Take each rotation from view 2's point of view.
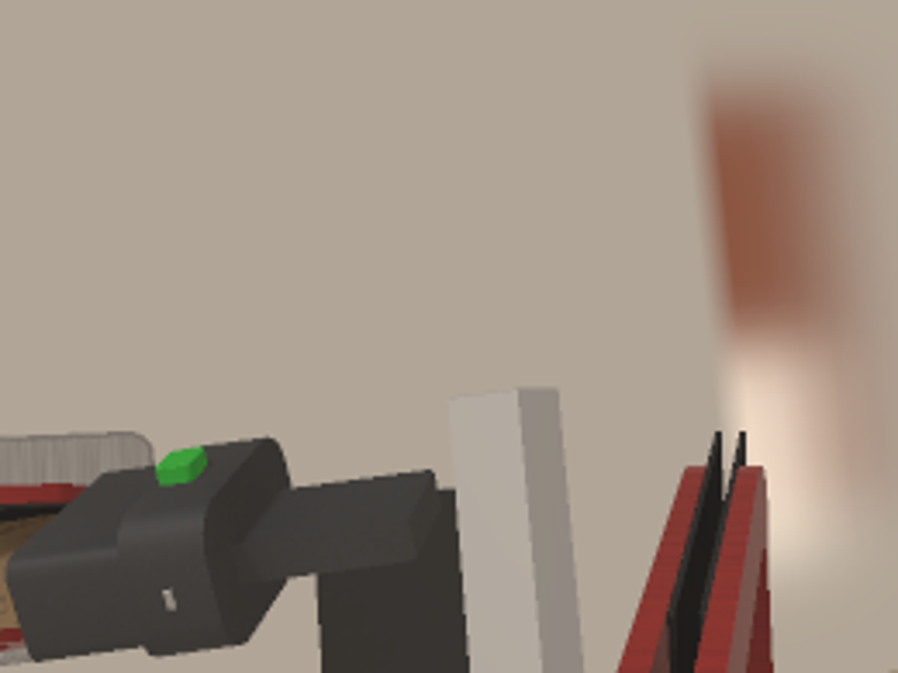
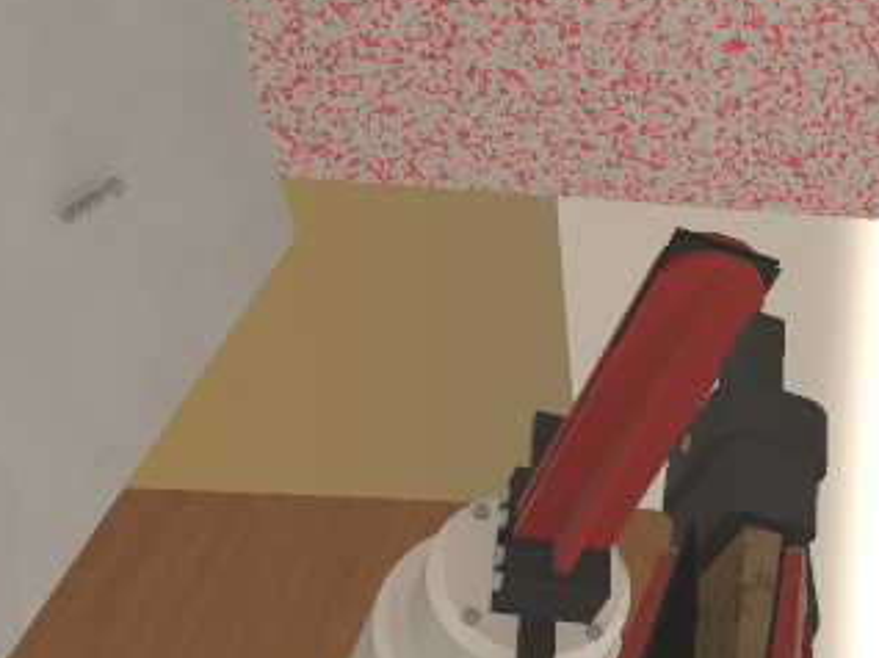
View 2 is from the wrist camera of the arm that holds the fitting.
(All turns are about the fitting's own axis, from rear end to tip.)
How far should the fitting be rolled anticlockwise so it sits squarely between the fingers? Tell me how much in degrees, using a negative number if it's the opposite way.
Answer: 29

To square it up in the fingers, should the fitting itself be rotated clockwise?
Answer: No
